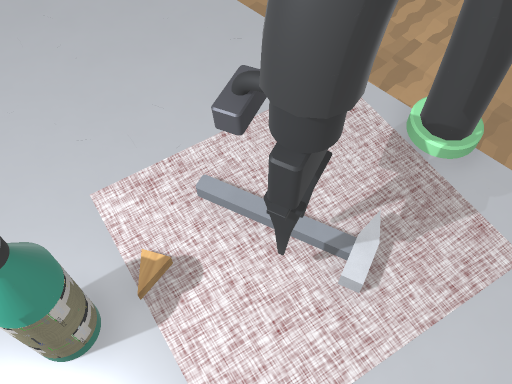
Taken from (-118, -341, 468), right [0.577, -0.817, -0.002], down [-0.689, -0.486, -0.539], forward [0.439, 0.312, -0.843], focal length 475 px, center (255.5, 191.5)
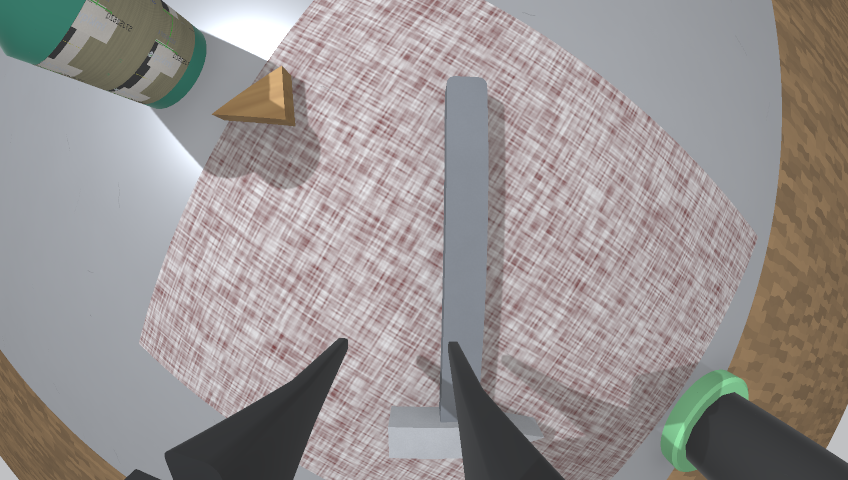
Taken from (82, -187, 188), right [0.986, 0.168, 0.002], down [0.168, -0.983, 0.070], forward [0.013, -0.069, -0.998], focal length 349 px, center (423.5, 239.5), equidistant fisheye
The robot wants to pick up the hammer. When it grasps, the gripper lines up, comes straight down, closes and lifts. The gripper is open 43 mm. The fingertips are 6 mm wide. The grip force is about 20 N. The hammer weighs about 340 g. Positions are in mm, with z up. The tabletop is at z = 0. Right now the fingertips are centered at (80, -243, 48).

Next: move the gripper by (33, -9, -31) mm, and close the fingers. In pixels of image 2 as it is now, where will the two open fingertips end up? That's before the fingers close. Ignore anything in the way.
(419, 349) and (500, 349)

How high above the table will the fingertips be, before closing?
16 mm

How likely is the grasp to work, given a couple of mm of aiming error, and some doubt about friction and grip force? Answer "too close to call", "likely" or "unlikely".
too close to call

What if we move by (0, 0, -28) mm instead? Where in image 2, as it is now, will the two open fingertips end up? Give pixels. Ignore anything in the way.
(359, 323) and (444, 326)

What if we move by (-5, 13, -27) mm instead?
(353, 299) and (439, 301)

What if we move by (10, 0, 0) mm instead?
(371, 348) and (471, 349)
